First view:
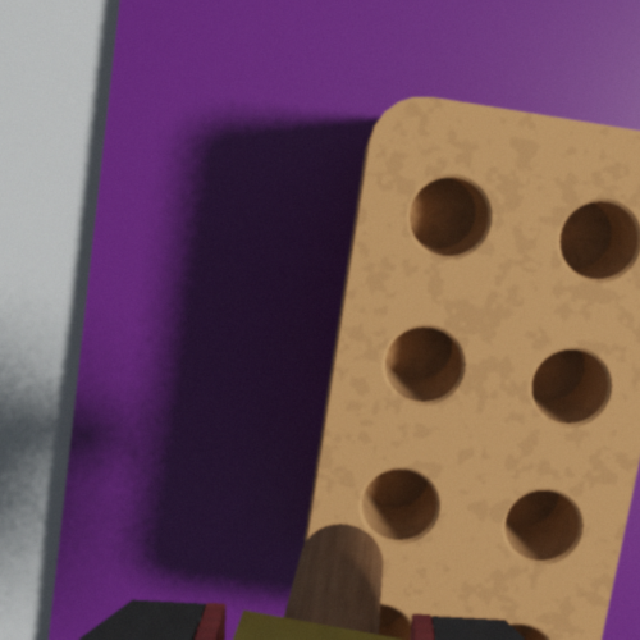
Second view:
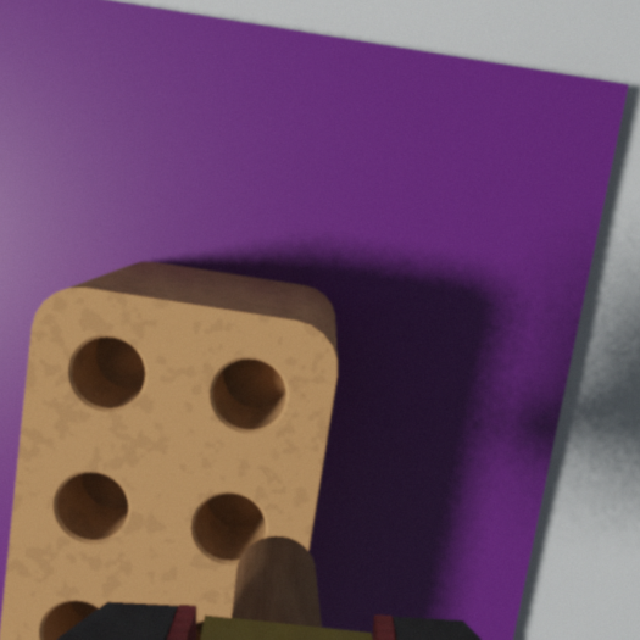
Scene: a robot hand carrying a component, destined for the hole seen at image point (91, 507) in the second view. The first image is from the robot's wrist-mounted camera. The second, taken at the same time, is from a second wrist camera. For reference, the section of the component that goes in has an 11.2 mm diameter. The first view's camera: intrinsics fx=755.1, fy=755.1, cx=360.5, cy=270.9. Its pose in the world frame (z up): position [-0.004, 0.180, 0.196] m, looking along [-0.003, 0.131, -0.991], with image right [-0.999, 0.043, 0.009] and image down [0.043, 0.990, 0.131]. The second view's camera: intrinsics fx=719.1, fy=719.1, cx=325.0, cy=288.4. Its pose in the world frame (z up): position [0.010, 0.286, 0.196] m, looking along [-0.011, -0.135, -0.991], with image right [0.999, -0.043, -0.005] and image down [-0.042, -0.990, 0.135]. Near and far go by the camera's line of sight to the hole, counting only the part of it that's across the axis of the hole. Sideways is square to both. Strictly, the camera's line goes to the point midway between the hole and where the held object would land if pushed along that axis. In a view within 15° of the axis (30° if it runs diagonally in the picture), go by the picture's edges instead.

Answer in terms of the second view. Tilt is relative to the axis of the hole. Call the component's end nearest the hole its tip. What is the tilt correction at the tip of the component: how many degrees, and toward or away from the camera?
2.9° toward the camera
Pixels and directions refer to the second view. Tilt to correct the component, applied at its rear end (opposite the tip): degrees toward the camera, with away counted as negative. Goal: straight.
-2.9°
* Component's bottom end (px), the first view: (341, 562)
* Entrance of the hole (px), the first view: (542, 527)
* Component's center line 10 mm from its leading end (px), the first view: (334, 606)
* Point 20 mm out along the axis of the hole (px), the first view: (581, 599)
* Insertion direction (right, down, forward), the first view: [-0.01, -0.13, 0.99]
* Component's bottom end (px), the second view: (276, 573)
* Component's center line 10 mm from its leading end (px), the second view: (276, 613)
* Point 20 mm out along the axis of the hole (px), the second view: (43, 572)
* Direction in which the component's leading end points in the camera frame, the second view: [-0.07, -0.11, 0.99]
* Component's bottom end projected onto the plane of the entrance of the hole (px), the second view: (283, 523)
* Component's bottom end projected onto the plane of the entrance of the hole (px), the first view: (343, 511)
